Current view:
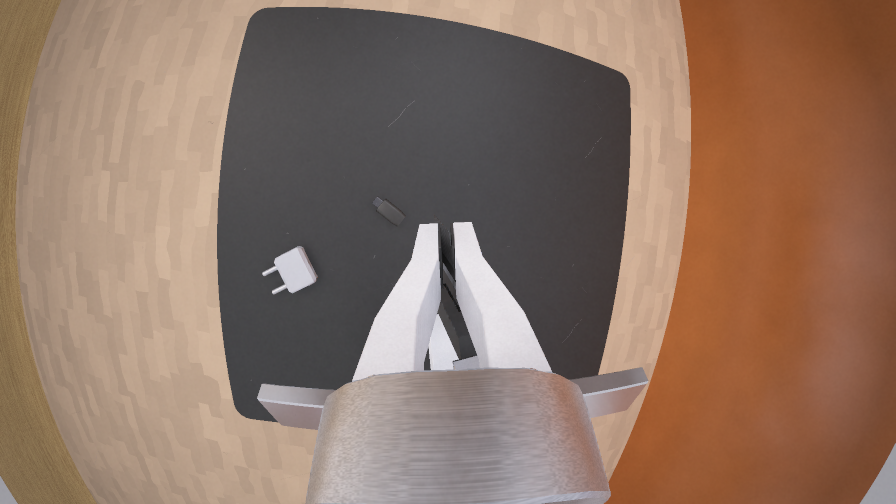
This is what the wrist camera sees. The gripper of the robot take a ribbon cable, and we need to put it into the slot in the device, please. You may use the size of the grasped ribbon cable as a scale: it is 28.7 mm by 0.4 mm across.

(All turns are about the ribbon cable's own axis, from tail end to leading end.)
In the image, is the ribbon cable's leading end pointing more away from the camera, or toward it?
away
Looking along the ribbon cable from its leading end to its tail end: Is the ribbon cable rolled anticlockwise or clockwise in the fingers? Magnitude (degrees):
13 degrees clockwise
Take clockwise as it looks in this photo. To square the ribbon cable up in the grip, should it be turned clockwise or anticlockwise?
clockwise
